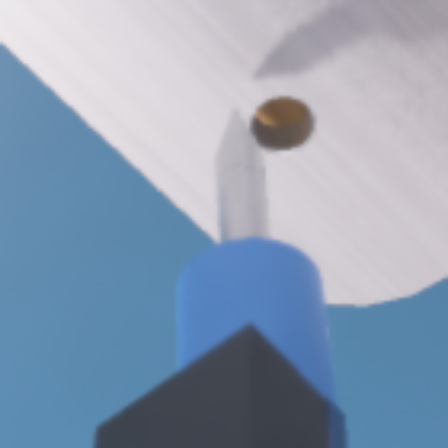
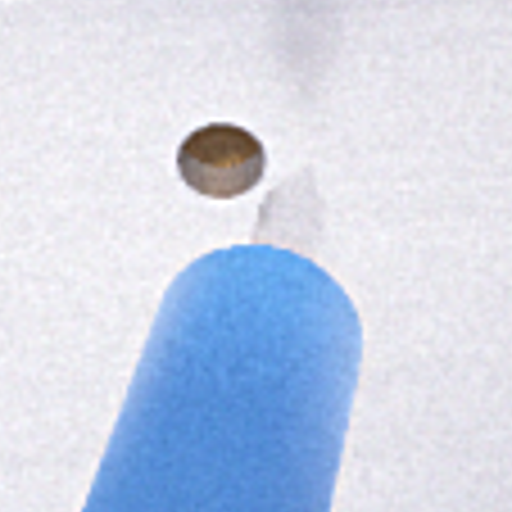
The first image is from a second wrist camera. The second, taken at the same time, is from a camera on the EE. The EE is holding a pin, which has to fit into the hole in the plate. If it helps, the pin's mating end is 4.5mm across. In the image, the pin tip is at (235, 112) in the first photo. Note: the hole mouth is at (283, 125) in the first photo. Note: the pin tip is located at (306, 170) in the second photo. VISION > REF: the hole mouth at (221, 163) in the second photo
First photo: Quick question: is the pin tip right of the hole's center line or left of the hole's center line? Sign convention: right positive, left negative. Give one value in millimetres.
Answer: -4.4
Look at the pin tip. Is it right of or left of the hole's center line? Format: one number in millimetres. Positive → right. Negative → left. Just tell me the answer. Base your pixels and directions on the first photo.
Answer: -4.4
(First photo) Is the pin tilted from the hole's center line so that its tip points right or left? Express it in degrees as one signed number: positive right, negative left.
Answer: -1
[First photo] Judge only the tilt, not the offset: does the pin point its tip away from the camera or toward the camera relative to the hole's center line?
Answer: toward
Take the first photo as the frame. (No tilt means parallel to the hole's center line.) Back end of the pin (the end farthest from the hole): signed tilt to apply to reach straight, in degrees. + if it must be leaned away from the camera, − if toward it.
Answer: -9°
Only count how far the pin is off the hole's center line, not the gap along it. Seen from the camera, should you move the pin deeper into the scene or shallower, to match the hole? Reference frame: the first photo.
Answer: Deeper
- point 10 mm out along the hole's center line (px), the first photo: (288, 181)
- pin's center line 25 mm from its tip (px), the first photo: (250, 304)
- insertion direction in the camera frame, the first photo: [-0.04, -0.51, 0.86]
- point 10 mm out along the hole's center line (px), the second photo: (219, 239)
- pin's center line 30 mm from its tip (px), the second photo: (242, 394)
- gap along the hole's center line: 3.5 mm
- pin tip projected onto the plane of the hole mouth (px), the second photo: (305, 145)
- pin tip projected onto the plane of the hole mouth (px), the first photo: (234, 93)
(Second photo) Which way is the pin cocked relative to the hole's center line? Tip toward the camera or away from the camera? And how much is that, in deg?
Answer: away, 5°
